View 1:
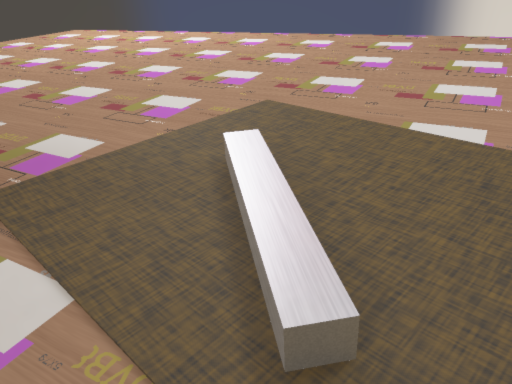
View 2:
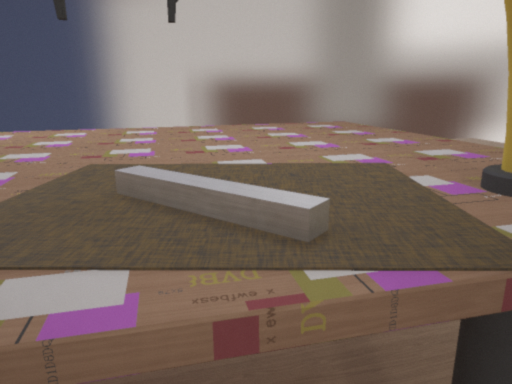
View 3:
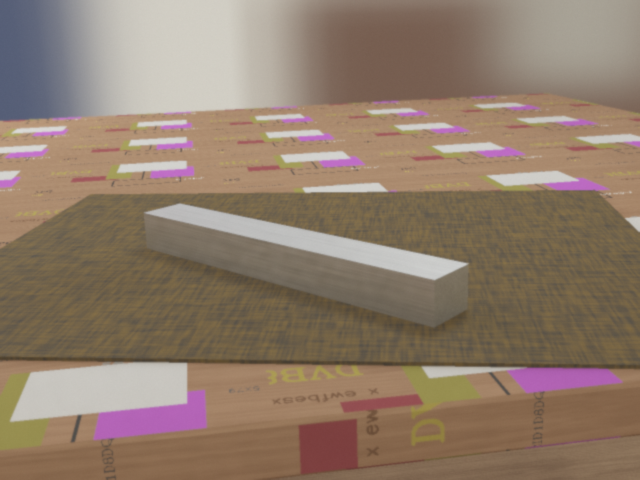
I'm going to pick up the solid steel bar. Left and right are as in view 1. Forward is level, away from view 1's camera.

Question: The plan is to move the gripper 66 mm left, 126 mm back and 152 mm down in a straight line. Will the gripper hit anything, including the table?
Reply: No
